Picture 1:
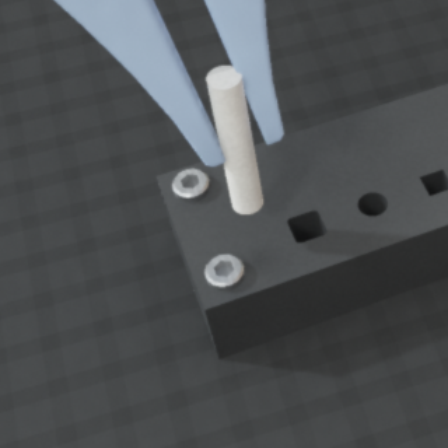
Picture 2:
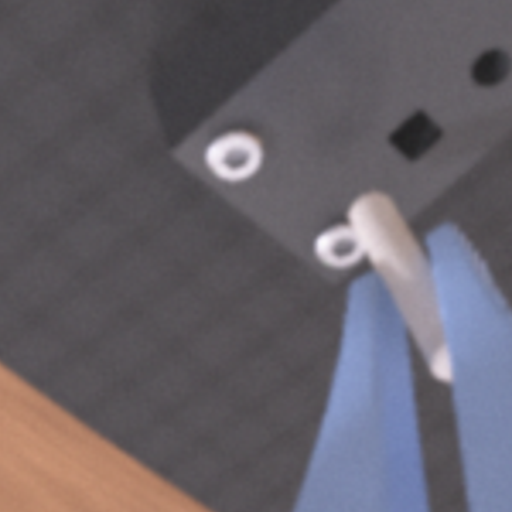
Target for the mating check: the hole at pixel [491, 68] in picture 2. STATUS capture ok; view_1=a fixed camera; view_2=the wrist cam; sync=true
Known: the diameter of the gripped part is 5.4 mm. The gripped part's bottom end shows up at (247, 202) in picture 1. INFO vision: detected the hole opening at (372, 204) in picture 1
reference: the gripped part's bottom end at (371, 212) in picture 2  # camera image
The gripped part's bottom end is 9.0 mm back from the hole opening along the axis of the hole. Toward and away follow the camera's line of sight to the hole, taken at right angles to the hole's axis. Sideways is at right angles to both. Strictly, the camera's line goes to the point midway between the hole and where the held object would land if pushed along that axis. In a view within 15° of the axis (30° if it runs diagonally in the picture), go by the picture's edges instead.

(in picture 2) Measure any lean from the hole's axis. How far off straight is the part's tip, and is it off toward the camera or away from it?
3°, away from the camera
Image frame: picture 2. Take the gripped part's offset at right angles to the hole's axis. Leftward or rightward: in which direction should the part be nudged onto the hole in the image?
Rightward
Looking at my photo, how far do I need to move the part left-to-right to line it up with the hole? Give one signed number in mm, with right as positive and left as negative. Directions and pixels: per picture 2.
+23 mm
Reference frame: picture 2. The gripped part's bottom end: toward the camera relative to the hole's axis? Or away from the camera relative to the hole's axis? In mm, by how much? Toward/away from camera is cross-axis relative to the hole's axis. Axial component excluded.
Away, 1 mm
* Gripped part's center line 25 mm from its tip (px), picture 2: (440, 331)
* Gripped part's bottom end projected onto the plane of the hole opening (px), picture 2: (349, 173)
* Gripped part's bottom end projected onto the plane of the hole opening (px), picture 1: (253, 232)
